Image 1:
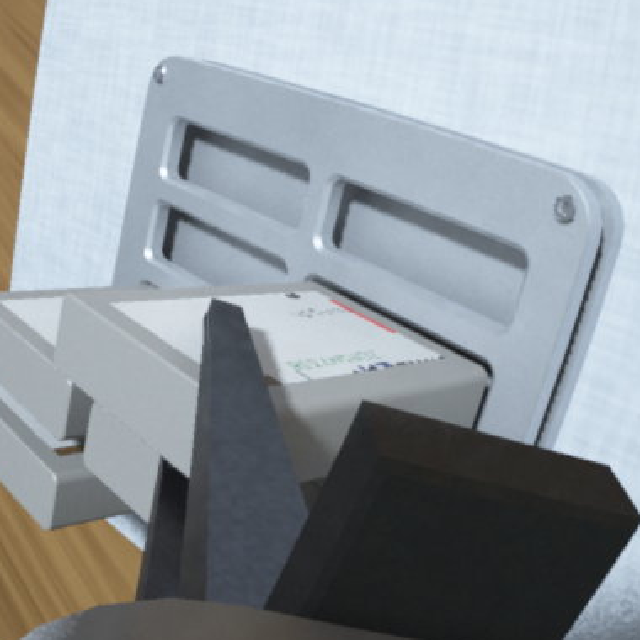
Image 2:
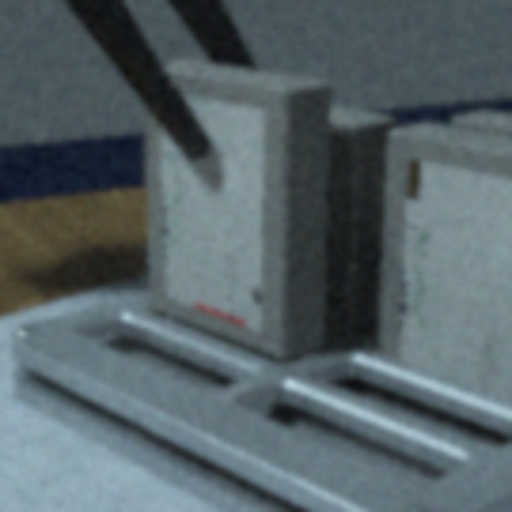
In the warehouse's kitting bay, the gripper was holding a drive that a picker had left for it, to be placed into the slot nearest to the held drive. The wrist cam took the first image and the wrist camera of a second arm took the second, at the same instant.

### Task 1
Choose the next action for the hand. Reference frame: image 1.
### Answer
It's lined up and straight, so push it straight in.
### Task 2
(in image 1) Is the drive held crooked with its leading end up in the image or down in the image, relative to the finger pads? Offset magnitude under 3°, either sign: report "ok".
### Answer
ok
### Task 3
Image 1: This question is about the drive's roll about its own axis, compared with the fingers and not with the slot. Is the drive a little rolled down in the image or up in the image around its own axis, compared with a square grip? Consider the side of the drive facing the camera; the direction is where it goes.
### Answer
Up
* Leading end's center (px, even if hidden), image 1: x=383, y=354
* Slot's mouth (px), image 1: x=383, y=353
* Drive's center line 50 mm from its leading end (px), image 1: x=188, y=381
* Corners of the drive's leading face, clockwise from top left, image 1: x=309, y=281, x=488, y=372, x=466, y=438, x=294, y=339
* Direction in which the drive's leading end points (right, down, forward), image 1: [0.77, -0.04, 0.64]
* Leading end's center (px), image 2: x=233, y=325
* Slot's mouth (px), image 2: x=233, y=326
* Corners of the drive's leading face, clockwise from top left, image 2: x=148, y=307, x=189, y=295, x=325, y=345, x=283, y=360
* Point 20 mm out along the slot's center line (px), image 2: x=233, y=247
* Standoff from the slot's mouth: 0.2 mm
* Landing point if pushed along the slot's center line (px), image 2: x=233, y=326
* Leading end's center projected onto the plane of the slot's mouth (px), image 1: x=384, y=354
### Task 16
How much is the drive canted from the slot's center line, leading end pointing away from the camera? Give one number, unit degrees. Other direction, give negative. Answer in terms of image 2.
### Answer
0
